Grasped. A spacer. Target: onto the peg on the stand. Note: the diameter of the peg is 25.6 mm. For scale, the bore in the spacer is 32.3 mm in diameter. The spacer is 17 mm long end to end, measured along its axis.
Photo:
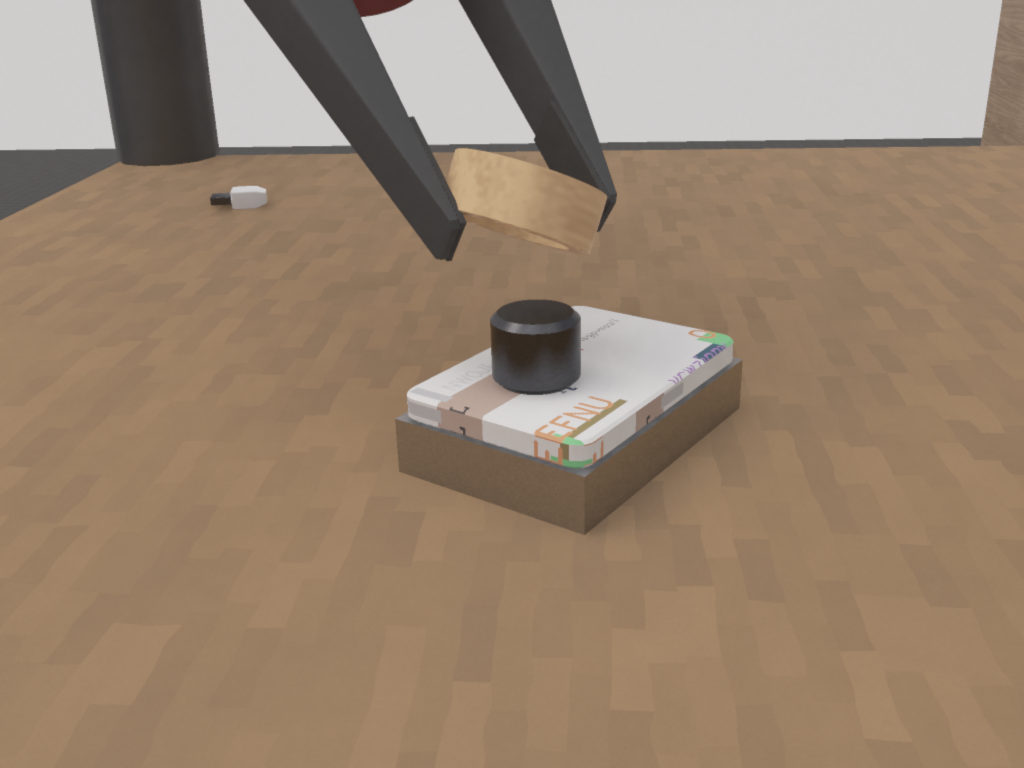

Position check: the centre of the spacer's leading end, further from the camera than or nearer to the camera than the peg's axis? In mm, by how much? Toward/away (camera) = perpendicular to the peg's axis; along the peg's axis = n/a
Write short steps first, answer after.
Bottom at (513, 232), peg at (535, 311)
Gap along the axis ≈ 20.8 mm
Pushed straight on, it lands at (515, 302)
Its miss has a component of 9.4 px further from the camera
Scale that way ≈ 1.15 px/mm
Offset = 9.4 / 1.15 = 8.2 mm
=> Further, 8.2 mm
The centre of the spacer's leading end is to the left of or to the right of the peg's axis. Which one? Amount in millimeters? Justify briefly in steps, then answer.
Bottom at (513, 232), peg at (535, 311)
Gap along the axis ≈ 20.8 mm
Pushed straight on, it lands at (515, 302)
Its miss has a component of 19.5 px to the left
Scale that way ≈ 3.52 px/mm
Offset = 19.5 / 3.52 = 5.5 mm
=> Left, 5.5 mm
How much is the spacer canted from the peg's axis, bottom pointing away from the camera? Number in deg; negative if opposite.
-19
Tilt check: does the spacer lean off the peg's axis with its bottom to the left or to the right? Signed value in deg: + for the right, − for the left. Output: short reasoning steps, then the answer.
Bottom at (513, 232)
10 mm back along its center line: (524, 197)
If it were straight, that would be at (512, 196)
The difference has a component of 11.3 px to the right
At about 3.6 px/mm, that's 11.3 / 3.6 = 3.1 mm
Its upper end leans asin(3.1 / 10) = 18° that way, so its bottom points to the left
=> -18
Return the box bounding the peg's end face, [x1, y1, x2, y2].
[496, 299, 573, 324]
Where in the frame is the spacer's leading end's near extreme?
(521, 228)
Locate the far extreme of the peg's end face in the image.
(534, 299)
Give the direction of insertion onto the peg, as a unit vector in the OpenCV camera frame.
[0.03, 0.92, 0.39]
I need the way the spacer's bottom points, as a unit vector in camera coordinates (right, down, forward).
[-0.29, 0.95, 0.07]
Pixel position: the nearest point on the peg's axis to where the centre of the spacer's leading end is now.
(534, 239)
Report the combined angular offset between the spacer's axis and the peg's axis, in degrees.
26 deg
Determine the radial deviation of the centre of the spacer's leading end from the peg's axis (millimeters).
9.8 mm
